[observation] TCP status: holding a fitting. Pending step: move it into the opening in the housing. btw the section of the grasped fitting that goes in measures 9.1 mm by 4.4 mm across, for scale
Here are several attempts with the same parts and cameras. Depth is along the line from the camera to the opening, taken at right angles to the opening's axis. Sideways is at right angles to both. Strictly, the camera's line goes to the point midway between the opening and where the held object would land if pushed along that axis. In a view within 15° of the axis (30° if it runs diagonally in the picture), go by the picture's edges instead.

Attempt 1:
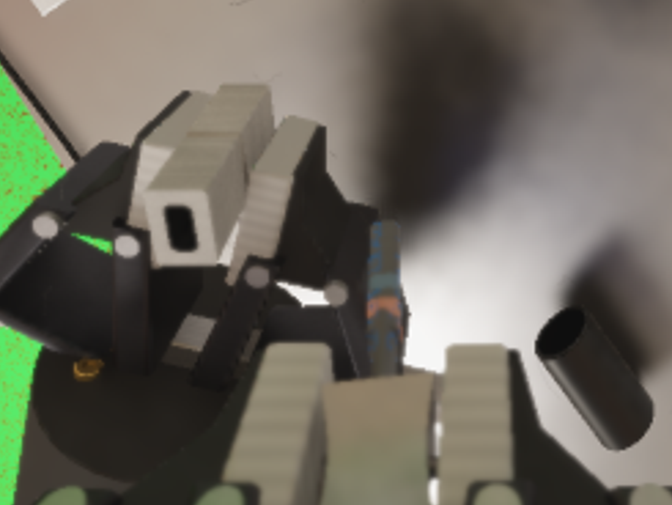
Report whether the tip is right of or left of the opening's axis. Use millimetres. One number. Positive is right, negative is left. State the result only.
31.2
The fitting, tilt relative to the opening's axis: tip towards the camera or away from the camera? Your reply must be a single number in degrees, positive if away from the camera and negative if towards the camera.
-9
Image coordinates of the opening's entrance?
(181, 228)

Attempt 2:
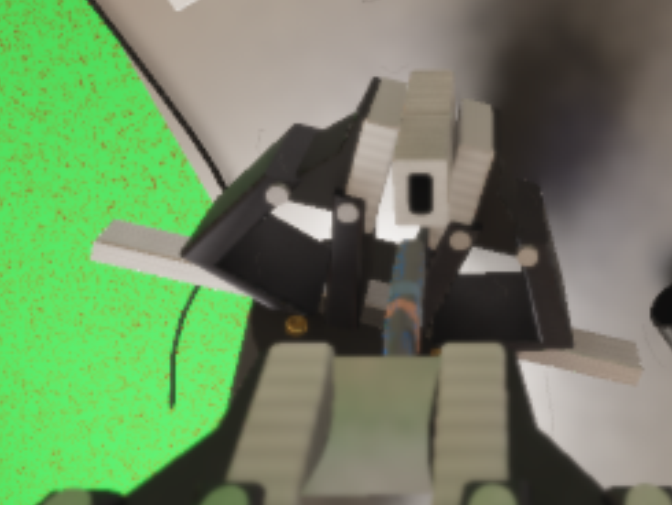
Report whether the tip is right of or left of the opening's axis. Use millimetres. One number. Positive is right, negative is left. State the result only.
0.0
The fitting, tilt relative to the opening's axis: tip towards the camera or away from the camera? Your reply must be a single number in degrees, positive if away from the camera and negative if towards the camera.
0
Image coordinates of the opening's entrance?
(420, 193)

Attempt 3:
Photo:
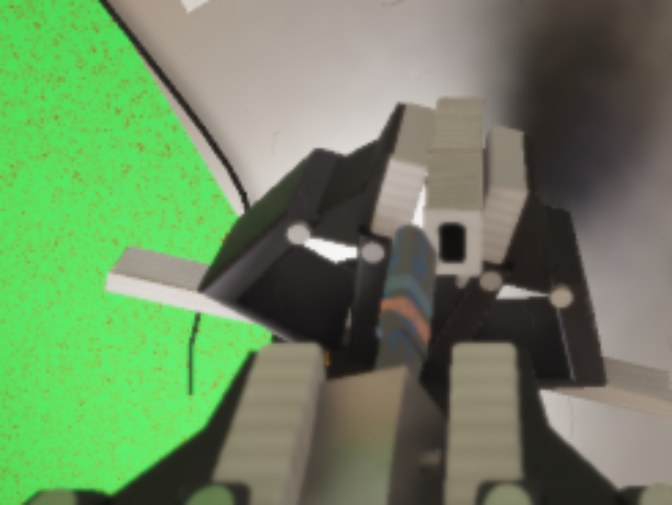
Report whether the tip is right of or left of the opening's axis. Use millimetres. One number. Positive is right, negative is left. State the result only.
-5.9
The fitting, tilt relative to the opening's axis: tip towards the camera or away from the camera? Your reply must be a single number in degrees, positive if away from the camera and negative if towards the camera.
-7
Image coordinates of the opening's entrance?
(452, 243)

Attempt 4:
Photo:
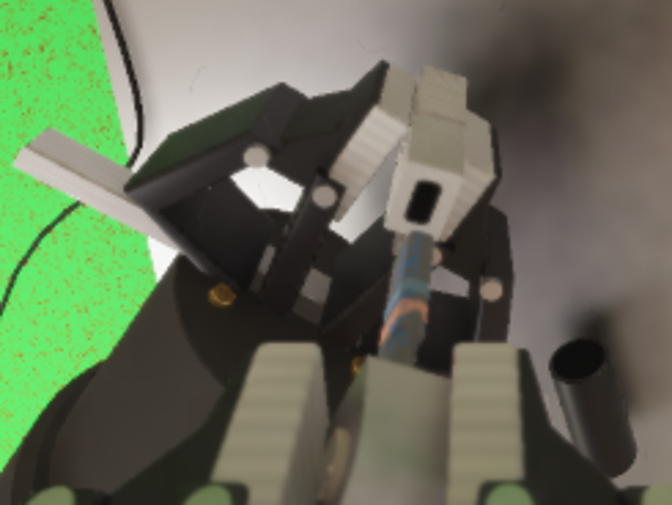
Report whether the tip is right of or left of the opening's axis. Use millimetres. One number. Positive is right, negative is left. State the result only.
-0.4
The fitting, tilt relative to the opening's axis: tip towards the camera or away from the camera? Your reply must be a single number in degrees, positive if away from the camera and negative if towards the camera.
-6
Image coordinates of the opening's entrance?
(422, 202)

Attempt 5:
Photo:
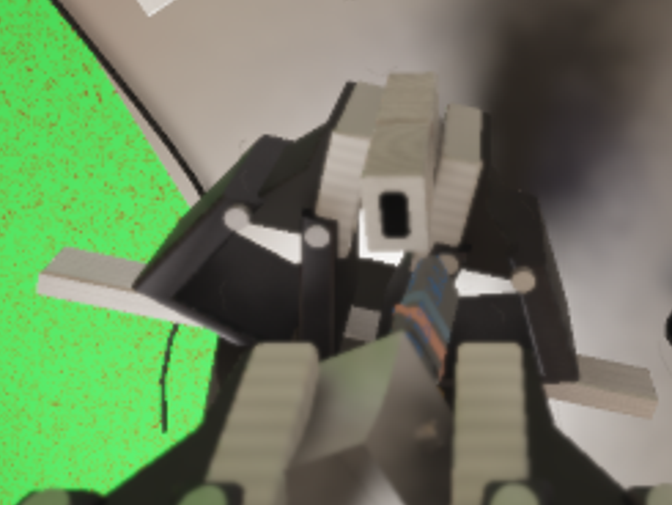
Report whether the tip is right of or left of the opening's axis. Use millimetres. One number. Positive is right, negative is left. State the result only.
8.4
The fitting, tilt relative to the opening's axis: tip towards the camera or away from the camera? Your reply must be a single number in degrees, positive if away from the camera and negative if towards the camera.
7
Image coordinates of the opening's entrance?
(394, 215)

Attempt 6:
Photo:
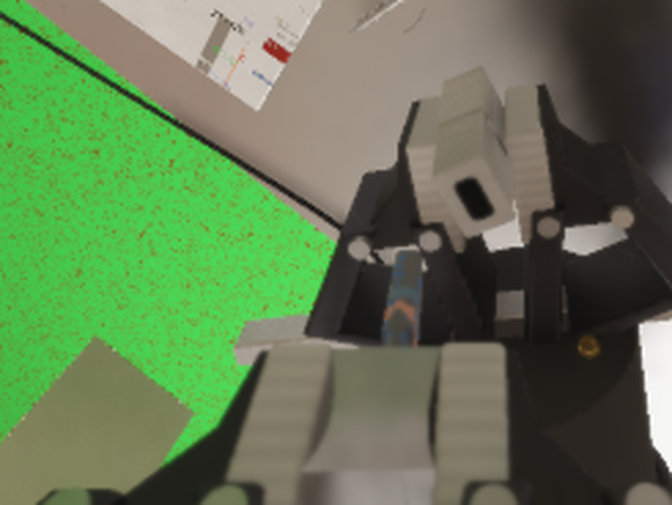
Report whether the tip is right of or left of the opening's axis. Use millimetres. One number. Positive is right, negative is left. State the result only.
-10.2
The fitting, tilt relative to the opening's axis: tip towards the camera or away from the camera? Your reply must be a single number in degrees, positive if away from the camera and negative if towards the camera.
6
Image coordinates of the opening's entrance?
(474, 199)

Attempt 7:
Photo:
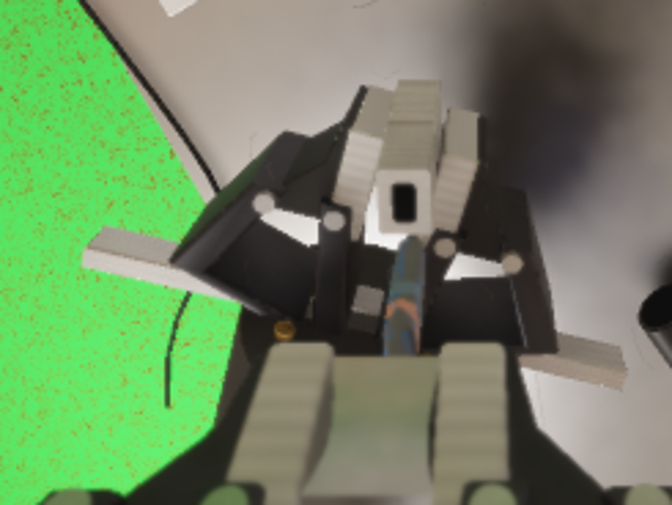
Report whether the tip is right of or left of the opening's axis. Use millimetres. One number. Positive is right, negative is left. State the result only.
2.8
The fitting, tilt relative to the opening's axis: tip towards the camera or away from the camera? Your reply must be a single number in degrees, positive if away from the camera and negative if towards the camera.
0
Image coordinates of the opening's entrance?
(404, 203)

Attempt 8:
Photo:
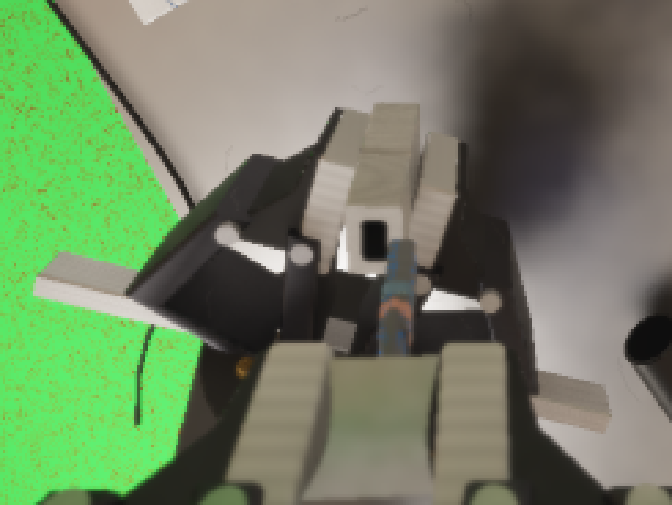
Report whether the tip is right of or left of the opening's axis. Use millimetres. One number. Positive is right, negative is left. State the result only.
5.4
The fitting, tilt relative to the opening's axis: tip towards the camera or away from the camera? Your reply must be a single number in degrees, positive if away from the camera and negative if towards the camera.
0
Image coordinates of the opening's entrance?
(374, 241)
